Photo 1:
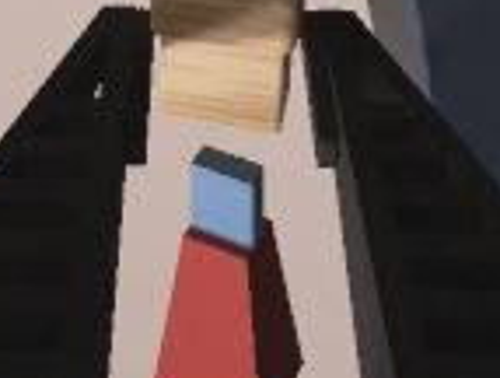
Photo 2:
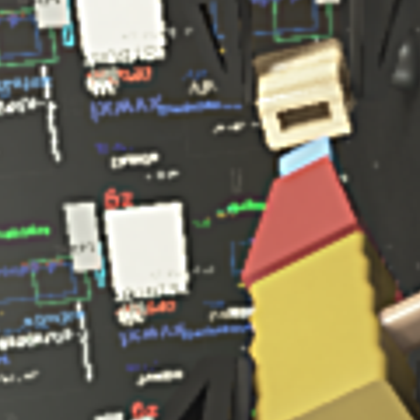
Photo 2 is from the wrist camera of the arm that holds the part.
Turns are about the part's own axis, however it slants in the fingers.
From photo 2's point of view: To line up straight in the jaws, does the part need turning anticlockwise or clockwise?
Clockwise

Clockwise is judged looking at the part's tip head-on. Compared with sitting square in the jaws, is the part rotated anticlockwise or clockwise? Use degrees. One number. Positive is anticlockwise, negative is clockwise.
-30

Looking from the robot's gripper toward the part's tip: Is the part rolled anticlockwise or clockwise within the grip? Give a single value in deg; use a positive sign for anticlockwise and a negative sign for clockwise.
30

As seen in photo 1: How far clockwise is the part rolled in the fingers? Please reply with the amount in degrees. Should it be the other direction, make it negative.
30
